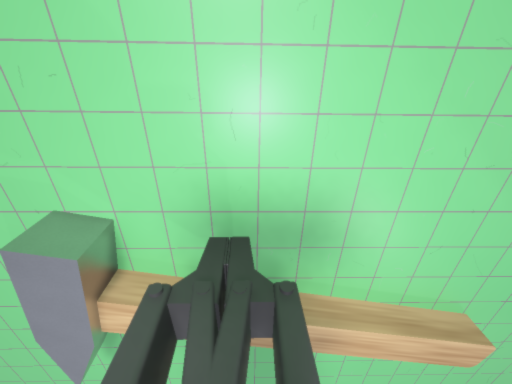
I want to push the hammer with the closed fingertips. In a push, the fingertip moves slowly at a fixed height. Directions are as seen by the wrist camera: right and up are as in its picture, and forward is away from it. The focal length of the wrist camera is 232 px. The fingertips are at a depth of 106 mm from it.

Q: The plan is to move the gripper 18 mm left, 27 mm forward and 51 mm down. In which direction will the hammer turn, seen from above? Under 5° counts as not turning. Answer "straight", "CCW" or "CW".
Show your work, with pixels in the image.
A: The push goes from (230, 253) to (204, 329).
In the image, it goes mostly down.
The center of mass is at (110, 300).
The push's line passes right of the center of mass.
Pushing down, right of the center of mass, turns it clockwise.
Answer: CW

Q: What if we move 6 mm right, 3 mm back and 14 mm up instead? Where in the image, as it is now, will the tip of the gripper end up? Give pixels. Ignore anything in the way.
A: (243, 223)

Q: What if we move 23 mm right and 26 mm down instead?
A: (280, 311)

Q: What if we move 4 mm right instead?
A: (239, 253)
